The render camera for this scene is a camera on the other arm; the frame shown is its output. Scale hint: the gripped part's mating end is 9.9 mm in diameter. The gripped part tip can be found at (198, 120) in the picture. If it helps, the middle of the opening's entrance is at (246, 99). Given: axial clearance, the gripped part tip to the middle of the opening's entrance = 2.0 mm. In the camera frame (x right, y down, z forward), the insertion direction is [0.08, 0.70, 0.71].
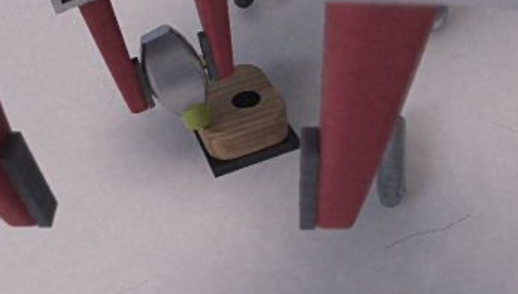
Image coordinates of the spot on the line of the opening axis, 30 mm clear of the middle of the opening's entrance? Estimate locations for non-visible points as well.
(234, 28)
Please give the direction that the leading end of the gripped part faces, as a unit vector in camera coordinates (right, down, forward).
[0.25, 0.59, 0.77]
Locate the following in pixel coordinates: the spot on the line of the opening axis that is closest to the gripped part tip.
(245, 95)
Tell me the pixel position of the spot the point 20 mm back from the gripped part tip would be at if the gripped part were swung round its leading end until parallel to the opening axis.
(187, 73)
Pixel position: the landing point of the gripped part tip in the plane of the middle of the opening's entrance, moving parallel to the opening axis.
(199, 124)
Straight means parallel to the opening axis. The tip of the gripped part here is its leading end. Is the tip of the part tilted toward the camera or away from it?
away
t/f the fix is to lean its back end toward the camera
false
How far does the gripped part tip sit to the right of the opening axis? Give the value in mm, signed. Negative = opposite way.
-18.1
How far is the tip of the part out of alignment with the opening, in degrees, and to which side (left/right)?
10.5 degrees, right
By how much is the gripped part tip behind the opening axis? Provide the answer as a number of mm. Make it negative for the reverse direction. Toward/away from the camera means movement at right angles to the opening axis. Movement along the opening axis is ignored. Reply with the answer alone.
-9.5
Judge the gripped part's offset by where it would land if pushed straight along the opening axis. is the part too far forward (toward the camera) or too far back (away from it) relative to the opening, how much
too far forward, 9.5 mm
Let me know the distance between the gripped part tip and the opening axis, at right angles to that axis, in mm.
20.5
